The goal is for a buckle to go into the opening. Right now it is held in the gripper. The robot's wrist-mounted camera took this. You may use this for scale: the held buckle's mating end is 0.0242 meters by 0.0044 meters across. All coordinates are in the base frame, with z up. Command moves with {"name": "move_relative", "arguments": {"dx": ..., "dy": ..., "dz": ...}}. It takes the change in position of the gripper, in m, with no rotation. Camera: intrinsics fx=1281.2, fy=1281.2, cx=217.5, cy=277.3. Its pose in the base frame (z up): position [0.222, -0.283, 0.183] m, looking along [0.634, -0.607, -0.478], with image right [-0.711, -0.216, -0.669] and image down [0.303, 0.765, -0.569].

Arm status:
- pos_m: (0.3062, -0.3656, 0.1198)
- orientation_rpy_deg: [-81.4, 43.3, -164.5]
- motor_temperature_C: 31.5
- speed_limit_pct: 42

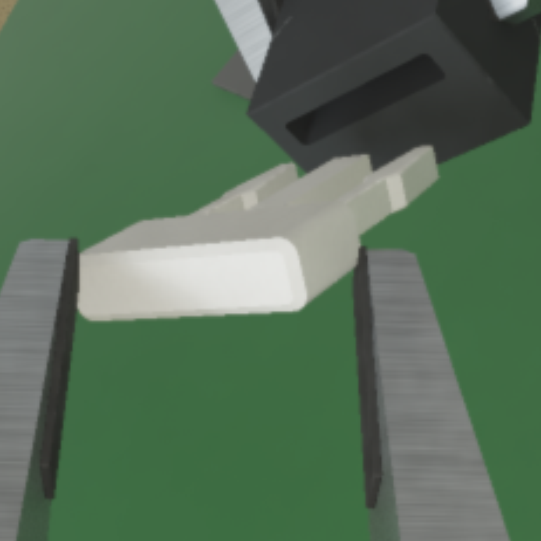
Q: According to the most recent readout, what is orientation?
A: [-81.4, 43.3, -164.5]
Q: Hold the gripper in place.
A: {"name": "move_relative", "arguments": {"dx": 0.0000, "dy": 0.0000, "dz": 0.0000}}
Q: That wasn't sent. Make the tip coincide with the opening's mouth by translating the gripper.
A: {"name": "move_relative", "arguments": {"dx": 0.0021, "dy": -0.0146, "dz": -0.0004}}
